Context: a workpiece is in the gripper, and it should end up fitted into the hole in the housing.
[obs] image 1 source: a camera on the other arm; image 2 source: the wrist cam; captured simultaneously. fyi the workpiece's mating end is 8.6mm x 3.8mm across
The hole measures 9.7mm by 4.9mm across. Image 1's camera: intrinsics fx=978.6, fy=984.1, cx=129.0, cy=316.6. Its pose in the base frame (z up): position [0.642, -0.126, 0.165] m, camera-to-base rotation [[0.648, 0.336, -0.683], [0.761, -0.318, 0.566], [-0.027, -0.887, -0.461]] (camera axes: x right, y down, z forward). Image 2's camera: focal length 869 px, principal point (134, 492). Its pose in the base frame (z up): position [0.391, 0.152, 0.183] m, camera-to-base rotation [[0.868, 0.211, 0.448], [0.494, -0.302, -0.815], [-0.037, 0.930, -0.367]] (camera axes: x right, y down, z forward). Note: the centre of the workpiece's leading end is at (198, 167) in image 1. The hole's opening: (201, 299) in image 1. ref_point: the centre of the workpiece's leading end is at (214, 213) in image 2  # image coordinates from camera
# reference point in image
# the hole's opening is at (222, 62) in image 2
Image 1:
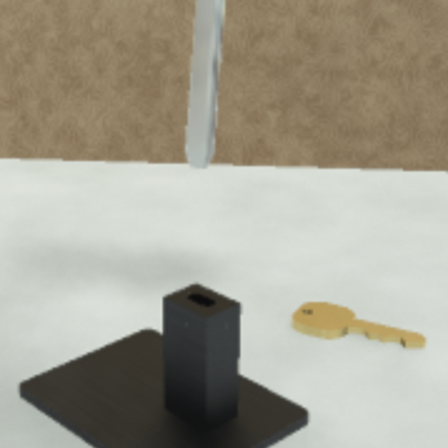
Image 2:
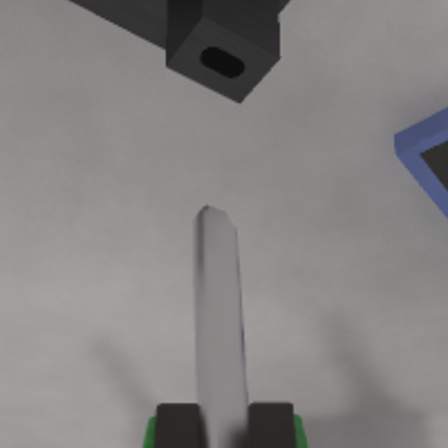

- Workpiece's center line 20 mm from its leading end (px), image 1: (204, 90)
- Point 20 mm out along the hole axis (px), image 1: (202, 233)
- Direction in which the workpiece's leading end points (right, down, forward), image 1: [-0.05, 0.95, 0.30]
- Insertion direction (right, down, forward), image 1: [0.03, 0.89, 0.46]
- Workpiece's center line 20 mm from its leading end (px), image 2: (217, 294)
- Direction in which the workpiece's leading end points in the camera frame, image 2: [0.02, -0.85, 0.53]
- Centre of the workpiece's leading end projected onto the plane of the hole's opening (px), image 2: (214, 54)
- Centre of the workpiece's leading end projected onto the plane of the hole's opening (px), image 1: (197, 296)
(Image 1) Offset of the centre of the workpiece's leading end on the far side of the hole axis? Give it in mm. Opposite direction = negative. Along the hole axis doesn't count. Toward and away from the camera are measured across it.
2.3
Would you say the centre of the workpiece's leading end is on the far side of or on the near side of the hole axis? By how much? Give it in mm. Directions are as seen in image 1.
2.3 mm to the far side
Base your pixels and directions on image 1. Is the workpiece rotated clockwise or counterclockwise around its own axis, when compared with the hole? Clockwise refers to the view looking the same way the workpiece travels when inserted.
Counterclockwise
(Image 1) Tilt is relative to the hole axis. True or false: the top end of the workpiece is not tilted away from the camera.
False
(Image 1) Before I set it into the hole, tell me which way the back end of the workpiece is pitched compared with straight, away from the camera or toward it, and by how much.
Away from the camera by 10°
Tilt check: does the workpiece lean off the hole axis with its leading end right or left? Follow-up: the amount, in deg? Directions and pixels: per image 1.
4° left
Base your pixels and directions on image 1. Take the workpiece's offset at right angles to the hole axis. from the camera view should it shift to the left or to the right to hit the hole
to the right
